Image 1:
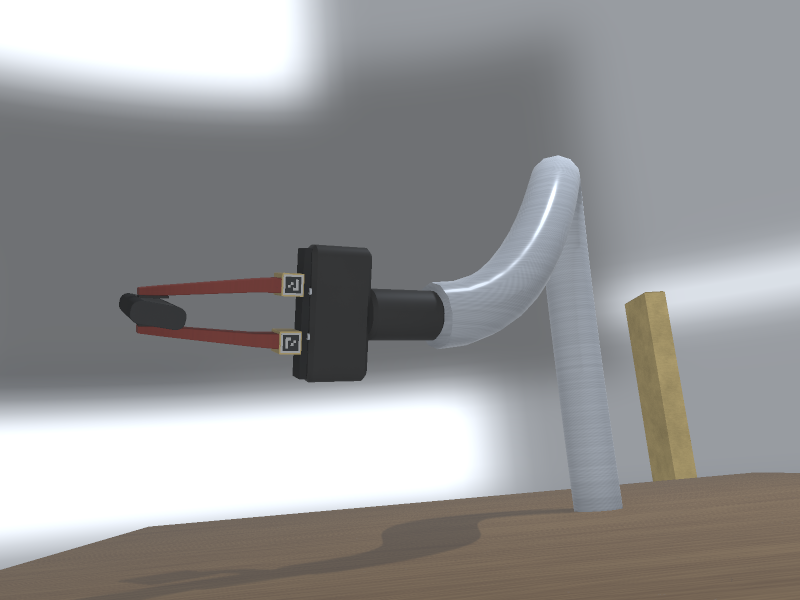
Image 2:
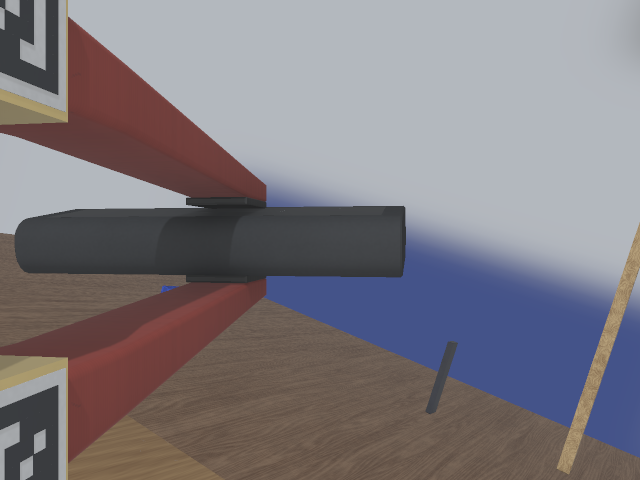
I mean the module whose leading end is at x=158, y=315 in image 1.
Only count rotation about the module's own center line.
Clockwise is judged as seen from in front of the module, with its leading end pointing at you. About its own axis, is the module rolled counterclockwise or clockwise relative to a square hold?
clockwise
